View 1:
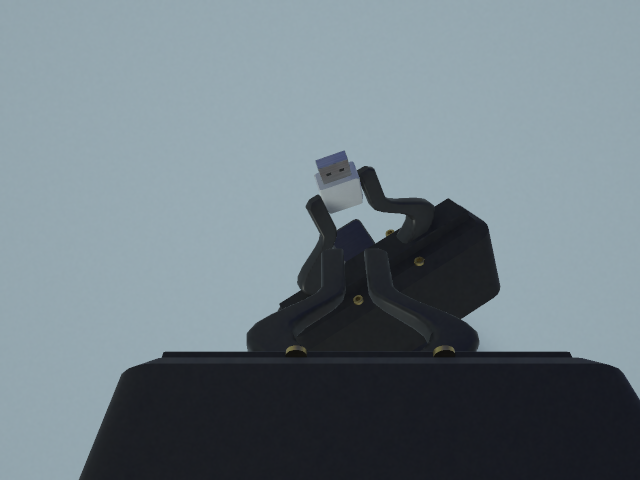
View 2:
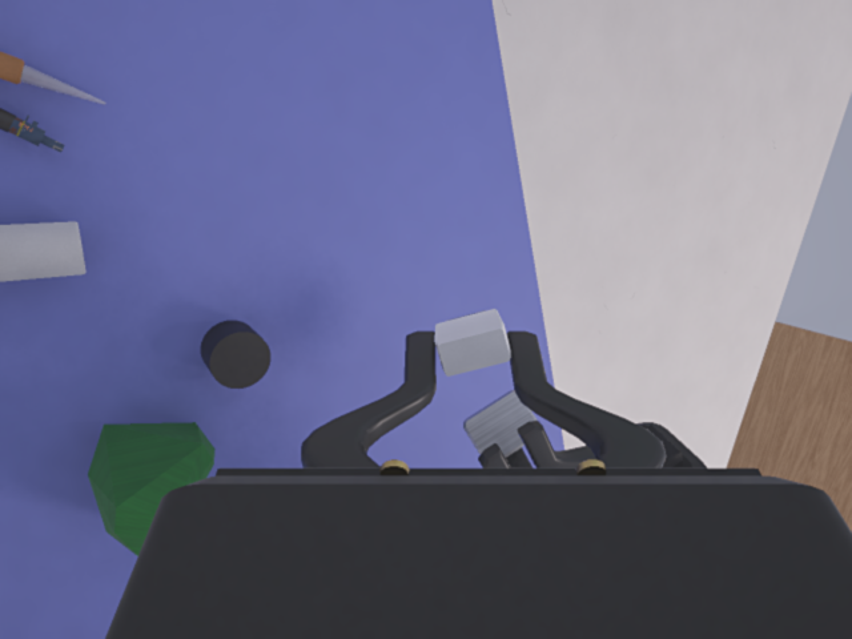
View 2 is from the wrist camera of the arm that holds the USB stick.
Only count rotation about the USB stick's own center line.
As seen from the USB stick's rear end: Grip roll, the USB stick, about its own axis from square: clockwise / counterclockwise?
Counterclockwise
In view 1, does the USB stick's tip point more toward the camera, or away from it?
Toward
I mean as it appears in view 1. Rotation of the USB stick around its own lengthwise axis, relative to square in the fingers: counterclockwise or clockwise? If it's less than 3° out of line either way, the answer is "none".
Clockwise
